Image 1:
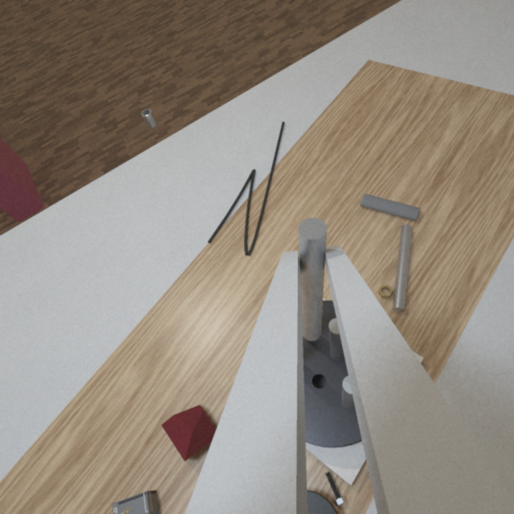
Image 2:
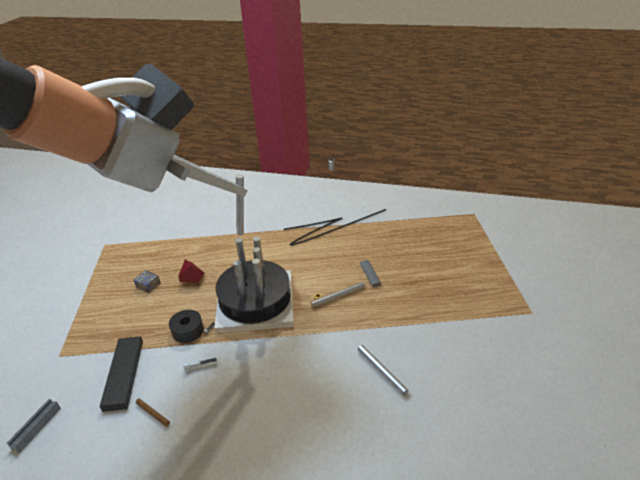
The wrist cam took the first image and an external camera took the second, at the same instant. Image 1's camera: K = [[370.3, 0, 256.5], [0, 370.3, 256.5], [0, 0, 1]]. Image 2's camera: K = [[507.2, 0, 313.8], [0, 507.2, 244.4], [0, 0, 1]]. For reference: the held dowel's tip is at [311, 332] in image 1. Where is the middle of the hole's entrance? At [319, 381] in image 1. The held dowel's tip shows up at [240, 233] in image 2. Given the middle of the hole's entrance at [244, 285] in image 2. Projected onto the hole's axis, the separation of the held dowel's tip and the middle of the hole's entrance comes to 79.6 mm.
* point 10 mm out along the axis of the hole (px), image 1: [318, 377]
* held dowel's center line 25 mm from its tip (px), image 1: [311, 307]
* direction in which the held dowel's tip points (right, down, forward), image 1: [0.11, 0.59, 0.80]
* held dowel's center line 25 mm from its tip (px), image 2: [240, 215]
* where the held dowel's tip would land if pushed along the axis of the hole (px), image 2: [248, 282]
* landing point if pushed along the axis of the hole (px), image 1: [318, 370]

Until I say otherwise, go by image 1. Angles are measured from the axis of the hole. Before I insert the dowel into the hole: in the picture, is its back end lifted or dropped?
Lifted

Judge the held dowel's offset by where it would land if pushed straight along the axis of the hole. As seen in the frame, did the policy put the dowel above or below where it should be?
Above

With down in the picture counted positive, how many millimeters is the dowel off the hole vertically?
-7.0 mm

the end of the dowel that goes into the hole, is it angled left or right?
left

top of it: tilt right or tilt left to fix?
left
